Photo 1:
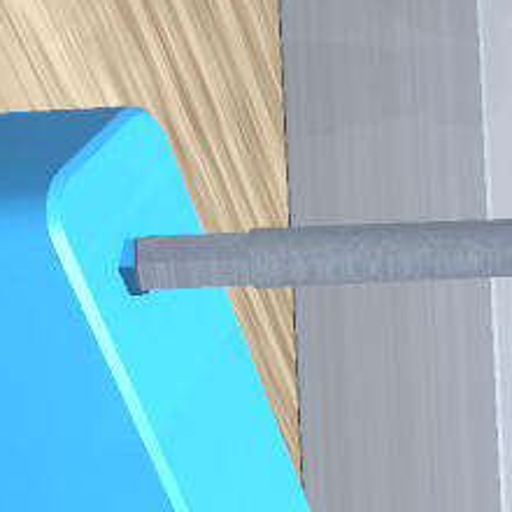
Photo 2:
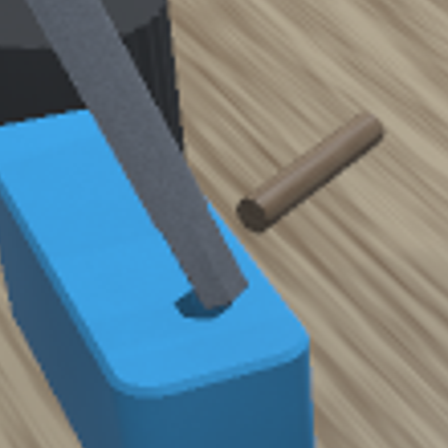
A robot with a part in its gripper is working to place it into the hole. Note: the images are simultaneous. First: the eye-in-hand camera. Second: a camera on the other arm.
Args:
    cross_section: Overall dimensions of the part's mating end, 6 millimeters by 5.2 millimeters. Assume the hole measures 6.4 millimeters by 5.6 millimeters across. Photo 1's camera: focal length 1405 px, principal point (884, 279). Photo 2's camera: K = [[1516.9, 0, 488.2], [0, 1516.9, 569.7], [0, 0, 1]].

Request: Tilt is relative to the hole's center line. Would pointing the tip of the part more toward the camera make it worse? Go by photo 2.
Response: Yes
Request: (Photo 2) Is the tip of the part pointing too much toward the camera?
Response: Yes
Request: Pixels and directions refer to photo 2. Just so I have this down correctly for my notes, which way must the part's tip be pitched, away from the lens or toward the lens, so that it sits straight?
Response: Away
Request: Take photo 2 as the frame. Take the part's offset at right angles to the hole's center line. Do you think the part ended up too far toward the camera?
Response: Yes
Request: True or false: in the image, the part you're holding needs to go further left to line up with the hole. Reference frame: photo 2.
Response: True
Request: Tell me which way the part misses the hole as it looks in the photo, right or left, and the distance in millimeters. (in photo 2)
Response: Right, 2.4 millimeters
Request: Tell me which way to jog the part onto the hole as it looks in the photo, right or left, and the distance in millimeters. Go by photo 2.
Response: Left, 2.4 millimeters
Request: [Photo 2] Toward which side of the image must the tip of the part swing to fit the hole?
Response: Left
